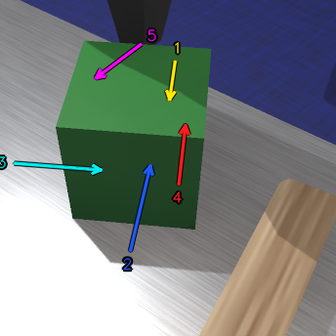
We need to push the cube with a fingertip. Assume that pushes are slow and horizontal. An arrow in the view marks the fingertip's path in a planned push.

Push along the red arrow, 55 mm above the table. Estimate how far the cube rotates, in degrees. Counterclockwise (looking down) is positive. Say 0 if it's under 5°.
19
